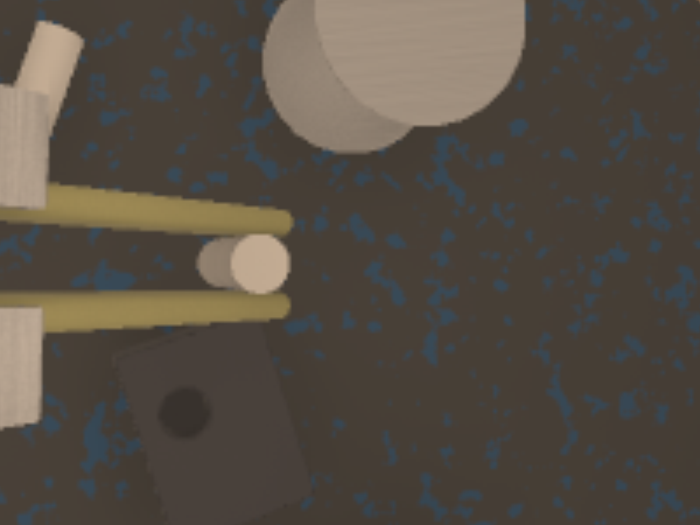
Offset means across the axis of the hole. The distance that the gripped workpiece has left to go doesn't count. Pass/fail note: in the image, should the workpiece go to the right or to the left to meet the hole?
To the left

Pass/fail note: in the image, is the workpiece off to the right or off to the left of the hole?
Off to the right

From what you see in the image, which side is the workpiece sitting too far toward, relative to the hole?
The right

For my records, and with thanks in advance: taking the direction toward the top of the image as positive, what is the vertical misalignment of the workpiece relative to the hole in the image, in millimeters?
+35 mm
